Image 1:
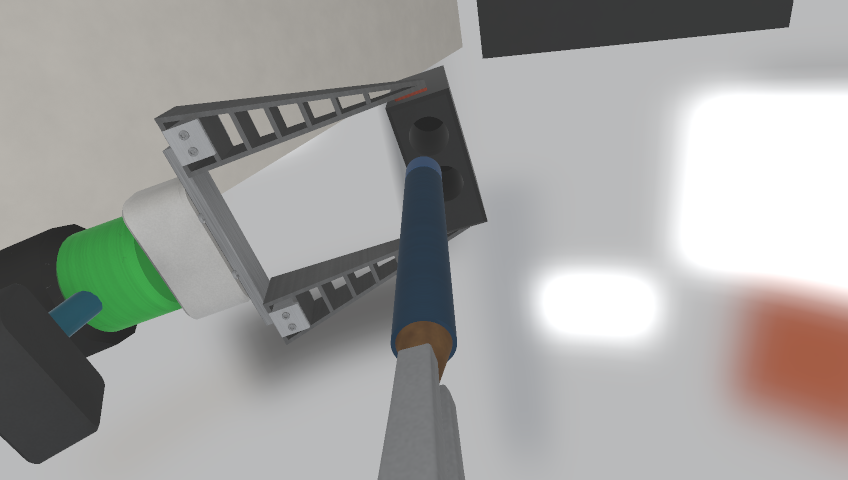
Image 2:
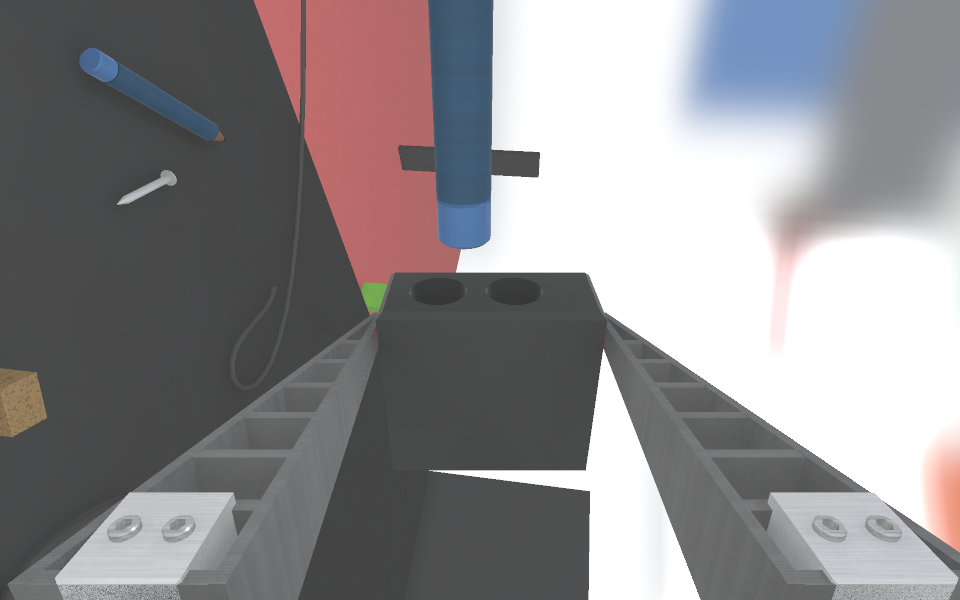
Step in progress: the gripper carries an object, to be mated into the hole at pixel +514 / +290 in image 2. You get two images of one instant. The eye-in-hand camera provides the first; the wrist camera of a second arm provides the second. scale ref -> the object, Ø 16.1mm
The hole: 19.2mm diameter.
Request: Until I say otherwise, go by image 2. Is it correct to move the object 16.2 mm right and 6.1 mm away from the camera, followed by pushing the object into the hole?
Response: Yes. It's already straight, so go ahead.
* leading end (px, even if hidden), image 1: [423, 172]
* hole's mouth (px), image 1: [444, 184]
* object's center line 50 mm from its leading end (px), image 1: [423, 221]
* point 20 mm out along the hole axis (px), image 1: [446, 199]
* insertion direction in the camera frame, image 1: [0.00, -0.47, 0.88]
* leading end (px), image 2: [464, 239]
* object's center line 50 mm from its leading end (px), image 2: [461, 61]
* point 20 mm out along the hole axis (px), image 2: [516, 235]
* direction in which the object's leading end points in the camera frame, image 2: [0.00, 0.87, 0.49]
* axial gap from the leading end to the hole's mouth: 20.9 mm
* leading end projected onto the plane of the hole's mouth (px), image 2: [465, 299]
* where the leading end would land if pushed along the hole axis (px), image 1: [423, 157]
